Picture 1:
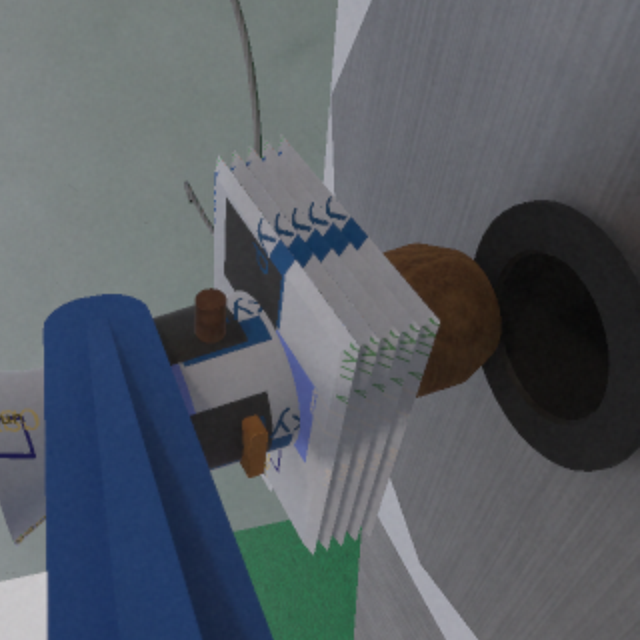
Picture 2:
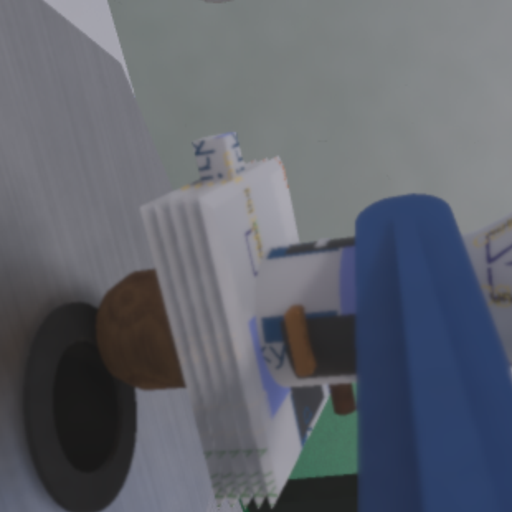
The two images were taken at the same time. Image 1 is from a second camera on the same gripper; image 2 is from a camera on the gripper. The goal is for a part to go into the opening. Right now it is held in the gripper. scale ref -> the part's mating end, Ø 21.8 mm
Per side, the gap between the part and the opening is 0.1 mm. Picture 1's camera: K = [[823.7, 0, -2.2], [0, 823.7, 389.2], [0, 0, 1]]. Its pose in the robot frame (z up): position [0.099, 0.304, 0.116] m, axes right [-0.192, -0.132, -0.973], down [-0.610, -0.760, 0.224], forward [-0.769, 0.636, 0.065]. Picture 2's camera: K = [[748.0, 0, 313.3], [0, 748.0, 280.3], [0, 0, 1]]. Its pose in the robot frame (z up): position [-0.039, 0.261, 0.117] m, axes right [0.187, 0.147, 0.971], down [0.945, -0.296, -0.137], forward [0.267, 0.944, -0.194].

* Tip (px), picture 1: (461, 305)
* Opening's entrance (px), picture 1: (545, 338)
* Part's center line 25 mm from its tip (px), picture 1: (300, 356)
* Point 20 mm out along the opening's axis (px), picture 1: (390, 372)
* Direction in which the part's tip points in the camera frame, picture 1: [0.95, -0.30, 0.00]
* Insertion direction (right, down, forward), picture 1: [0.97, -0.22, -0.07]
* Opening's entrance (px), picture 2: (90, 405)
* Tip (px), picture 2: (123, 332)
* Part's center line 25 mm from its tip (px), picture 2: (249, 319)
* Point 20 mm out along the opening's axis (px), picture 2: (202, 392)
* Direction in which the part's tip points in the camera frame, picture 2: [-0.95, 0.11, 0.29]
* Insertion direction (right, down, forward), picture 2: [-0.97, 0.14, 0.19]
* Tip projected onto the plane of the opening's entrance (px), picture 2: (113, 333)
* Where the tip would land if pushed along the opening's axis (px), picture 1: (475, 301)

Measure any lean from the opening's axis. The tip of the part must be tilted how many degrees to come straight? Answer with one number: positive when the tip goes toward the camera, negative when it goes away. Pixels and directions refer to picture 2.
+6°

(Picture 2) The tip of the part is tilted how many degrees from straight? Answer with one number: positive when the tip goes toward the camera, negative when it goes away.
-6°

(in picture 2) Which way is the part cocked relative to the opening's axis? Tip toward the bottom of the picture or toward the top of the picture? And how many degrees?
2 degrees up

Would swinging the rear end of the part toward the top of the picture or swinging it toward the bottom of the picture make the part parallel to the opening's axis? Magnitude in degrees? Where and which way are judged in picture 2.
2 degrees up

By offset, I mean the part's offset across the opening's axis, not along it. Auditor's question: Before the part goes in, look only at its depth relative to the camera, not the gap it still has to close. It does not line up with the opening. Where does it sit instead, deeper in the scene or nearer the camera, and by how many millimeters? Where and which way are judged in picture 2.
Deeper in the scene, 10.7 mm

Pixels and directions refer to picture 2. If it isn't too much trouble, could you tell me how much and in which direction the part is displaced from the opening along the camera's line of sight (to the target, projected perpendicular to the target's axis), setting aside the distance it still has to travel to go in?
10.7 mm away from the camera

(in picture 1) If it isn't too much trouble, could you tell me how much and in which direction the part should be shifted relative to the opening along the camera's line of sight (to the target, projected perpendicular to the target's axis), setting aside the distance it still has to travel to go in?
14.5 mm toward the camera
